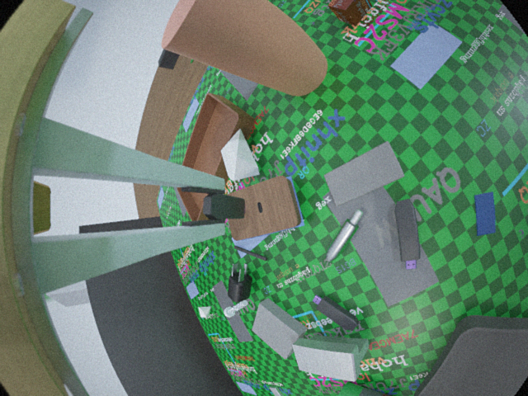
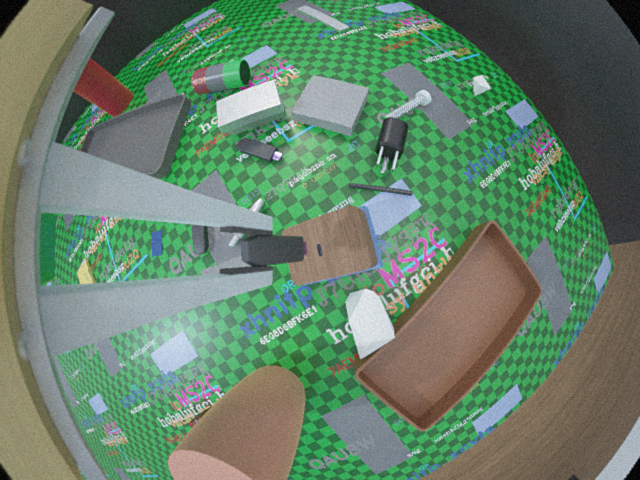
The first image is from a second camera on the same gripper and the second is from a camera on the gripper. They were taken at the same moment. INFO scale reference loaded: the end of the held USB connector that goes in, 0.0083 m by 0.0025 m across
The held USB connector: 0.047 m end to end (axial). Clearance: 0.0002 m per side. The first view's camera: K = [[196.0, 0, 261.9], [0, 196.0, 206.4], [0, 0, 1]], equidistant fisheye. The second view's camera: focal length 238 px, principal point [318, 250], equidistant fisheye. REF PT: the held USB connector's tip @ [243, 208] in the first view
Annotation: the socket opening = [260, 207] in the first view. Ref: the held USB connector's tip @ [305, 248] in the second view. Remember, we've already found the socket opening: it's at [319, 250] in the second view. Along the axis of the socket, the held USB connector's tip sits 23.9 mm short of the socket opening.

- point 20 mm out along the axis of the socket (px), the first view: [249, 206]
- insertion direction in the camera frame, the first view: [0.38, 0.02, 0.93]
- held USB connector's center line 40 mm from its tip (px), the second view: [256, 250]
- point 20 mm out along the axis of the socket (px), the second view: [304, 250]
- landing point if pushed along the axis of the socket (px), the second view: [323, 248]
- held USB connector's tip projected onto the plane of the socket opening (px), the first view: [257, 209]

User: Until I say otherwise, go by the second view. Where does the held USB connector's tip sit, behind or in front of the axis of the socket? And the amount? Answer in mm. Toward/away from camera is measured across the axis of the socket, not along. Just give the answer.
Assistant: in front, 2.9 mm

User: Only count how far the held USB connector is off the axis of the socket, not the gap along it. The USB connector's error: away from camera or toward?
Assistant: Toward the camera.

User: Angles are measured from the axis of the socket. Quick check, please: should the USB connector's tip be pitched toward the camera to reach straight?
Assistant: No

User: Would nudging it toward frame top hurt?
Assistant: Yes

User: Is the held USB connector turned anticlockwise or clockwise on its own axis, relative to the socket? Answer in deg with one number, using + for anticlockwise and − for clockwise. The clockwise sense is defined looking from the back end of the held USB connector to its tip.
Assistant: -14.9
